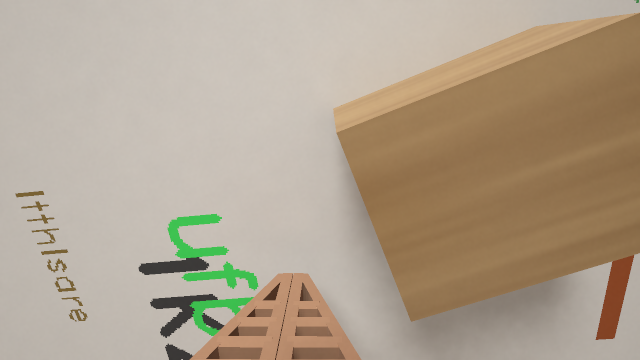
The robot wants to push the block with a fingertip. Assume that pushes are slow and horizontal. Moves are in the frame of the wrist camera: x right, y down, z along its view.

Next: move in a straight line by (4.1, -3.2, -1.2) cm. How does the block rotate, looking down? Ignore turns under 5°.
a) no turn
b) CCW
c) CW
a
